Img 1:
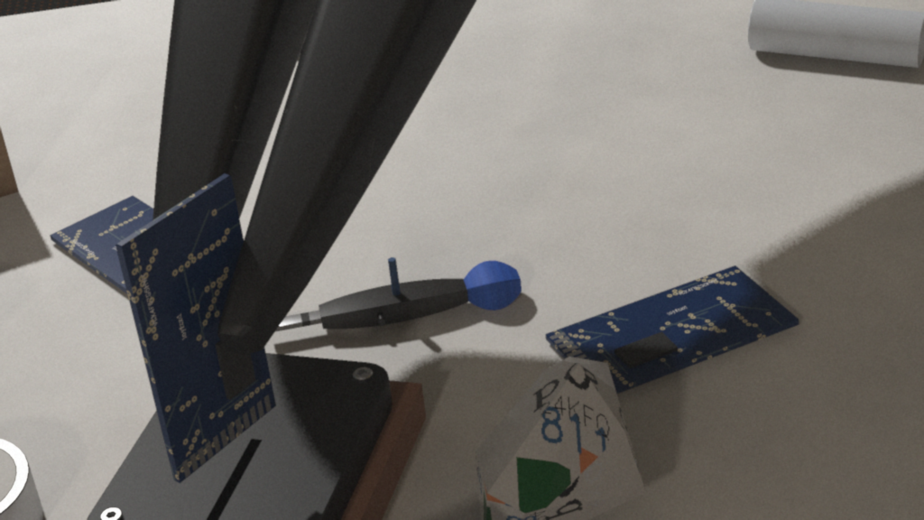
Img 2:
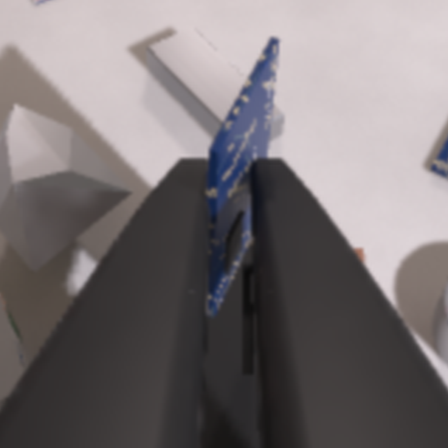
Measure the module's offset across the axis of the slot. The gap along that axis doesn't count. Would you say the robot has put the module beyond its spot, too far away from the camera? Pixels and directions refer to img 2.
Yes
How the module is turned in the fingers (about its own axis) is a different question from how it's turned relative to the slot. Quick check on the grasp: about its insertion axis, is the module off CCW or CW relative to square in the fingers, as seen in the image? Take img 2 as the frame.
CW
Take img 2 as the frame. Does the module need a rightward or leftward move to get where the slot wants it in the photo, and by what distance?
Rightward, 4 mm
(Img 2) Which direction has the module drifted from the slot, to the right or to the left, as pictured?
It has drifted to the left.
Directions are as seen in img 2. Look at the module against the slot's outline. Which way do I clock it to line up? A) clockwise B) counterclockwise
B
